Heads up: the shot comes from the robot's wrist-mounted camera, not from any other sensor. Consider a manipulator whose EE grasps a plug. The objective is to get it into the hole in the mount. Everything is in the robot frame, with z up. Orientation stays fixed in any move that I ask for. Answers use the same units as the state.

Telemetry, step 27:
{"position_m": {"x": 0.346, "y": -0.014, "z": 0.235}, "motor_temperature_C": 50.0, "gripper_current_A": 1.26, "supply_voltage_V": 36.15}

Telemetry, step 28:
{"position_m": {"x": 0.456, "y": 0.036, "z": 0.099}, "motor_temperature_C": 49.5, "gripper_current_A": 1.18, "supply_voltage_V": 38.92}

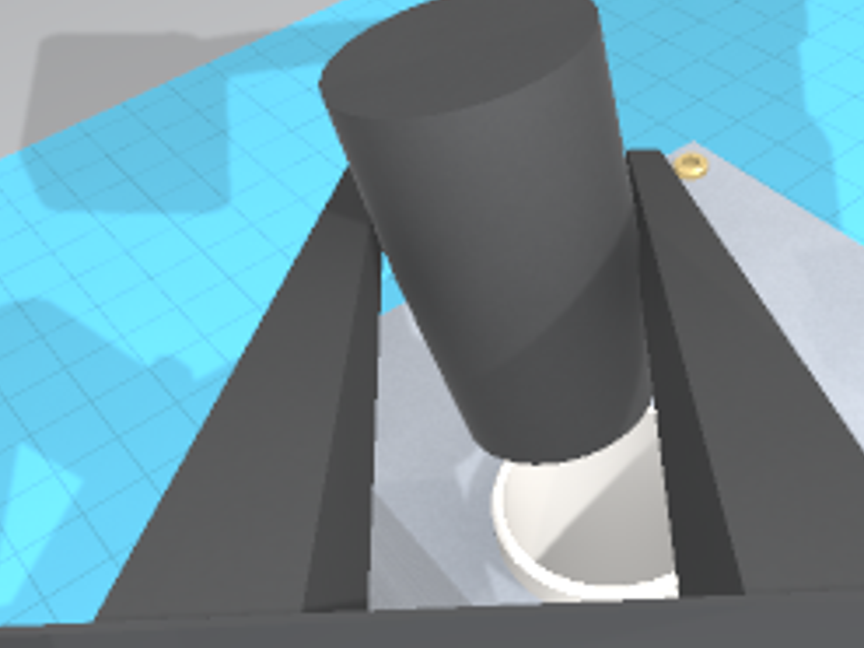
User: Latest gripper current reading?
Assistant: 1.18 A

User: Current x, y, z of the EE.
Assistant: {"x": 0.456, "y": 0.036, "z": 0.099}
